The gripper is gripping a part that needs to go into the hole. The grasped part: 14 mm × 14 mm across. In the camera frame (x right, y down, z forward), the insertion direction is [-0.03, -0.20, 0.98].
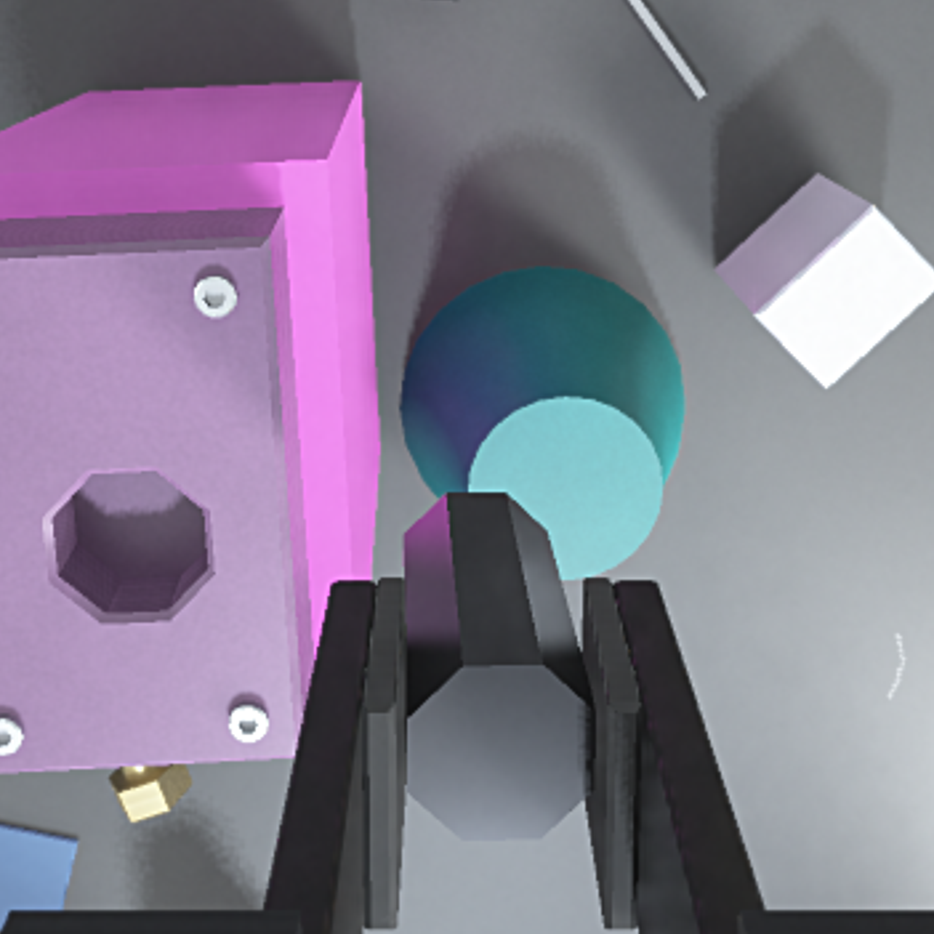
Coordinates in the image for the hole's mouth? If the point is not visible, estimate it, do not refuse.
(129, 546)

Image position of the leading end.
(475, 560)

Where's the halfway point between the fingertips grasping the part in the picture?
(493, 673)

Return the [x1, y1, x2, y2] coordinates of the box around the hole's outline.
[50, 474, 206, 617]

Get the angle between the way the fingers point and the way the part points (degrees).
3°

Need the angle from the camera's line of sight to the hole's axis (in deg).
28°

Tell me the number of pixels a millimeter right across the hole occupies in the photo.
9.9

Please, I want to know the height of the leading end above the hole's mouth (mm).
7.8 mm

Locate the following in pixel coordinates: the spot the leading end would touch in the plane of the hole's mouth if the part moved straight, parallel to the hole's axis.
(472, 525)

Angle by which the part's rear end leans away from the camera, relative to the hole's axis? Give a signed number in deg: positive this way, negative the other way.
-1

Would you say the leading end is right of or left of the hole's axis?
Right

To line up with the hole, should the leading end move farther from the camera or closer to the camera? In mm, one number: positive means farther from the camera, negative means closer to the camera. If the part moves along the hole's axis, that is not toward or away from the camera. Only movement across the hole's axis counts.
8.9

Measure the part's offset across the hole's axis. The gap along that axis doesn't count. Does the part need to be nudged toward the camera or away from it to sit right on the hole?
Away from it

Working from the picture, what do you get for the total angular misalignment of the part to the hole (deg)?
2°
